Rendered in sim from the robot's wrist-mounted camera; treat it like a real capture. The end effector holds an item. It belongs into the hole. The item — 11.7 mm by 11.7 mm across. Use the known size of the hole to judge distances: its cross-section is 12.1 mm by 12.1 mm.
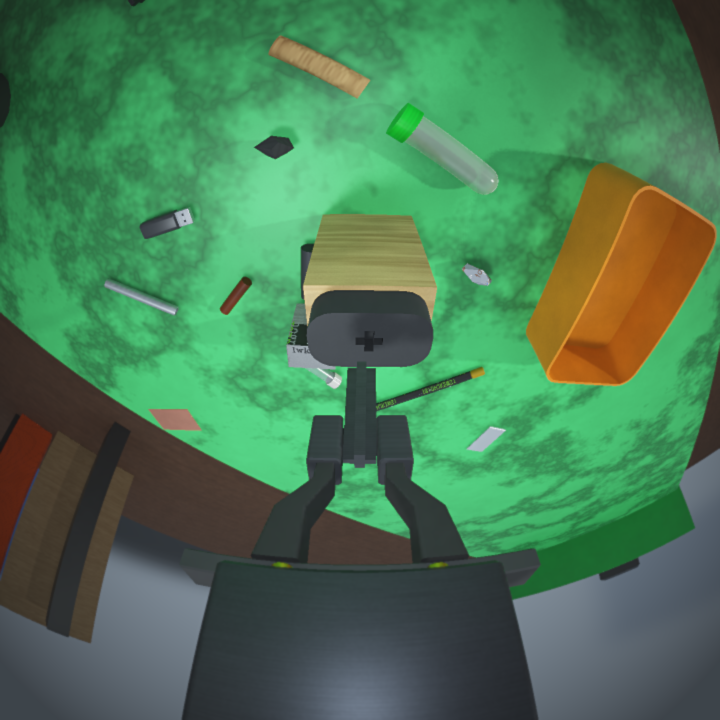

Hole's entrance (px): (369, 341)
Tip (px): (361, 370)
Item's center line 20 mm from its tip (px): (360, 412)
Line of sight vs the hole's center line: 41 degrees
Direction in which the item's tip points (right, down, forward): [0.02, -0.77, 0.64]
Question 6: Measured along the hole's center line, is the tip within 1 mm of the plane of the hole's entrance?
No
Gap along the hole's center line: 16 mm
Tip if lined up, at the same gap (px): (369, 367)
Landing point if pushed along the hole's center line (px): (361, 344)
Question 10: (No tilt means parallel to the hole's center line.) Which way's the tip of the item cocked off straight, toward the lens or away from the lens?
Toward
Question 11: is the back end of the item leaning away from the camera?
yes
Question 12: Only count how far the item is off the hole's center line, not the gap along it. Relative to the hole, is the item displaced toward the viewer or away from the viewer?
Away from the viewer
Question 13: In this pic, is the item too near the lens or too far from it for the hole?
Too far
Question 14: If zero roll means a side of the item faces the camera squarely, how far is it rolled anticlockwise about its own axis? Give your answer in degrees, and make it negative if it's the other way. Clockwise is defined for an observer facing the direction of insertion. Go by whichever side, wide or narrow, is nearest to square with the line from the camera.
1
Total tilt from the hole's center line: 6 degrees
